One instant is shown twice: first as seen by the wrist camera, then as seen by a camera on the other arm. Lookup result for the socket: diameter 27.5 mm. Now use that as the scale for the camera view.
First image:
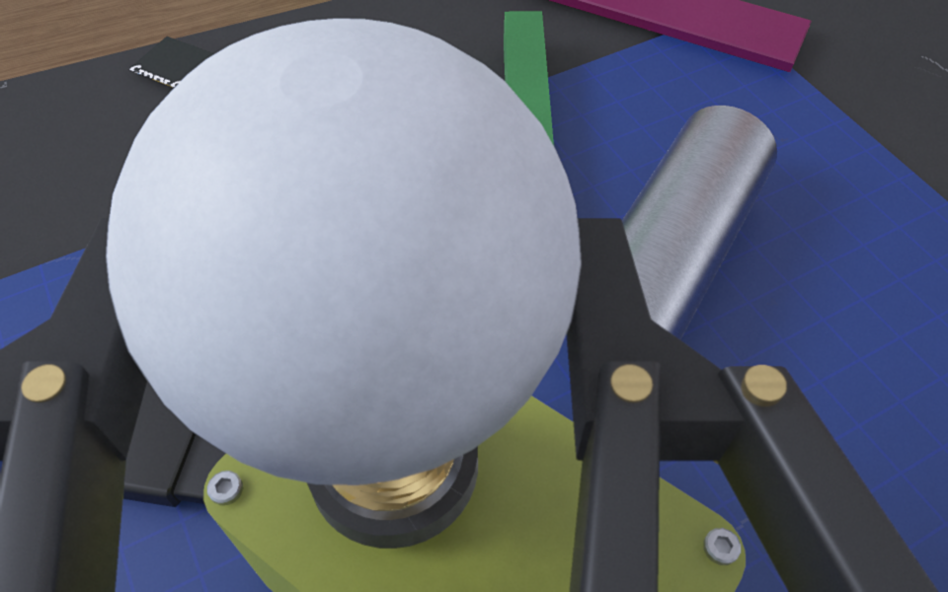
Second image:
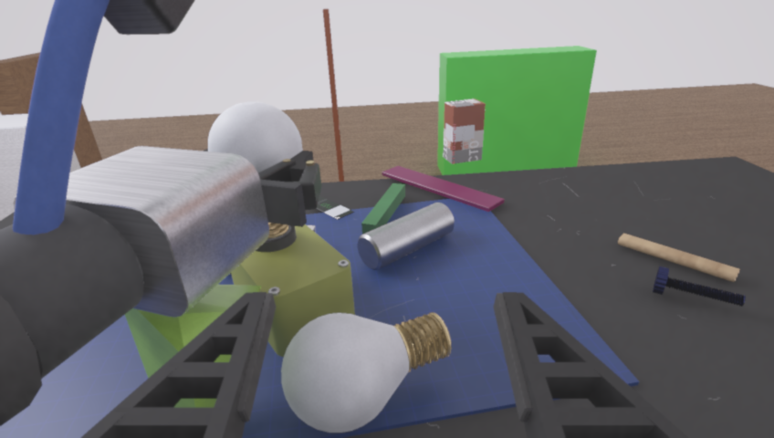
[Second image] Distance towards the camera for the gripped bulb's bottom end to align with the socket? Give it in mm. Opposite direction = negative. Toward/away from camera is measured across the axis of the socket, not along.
0.1

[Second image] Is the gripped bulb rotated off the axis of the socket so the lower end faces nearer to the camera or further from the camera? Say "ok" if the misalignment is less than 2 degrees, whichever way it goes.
ok

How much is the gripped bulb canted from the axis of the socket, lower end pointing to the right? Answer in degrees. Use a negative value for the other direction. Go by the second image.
-0.5

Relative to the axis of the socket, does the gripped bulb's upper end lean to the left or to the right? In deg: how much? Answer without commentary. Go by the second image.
right, 0.5 degrees

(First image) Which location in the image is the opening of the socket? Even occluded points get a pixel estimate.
[390, 448]

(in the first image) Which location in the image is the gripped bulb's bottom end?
[389, 448]

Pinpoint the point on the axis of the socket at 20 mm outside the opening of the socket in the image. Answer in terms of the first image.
[380, 399]

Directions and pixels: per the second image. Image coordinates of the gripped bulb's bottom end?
[270, 230]

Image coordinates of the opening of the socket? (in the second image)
[271, 230]

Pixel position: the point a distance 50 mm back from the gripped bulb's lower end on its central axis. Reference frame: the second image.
[258, 162]

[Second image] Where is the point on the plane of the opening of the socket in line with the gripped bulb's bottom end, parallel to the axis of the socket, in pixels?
[270, 230]

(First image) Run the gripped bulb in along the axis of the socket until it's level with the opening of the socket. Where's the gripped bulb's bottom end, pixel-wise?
[389, 448]
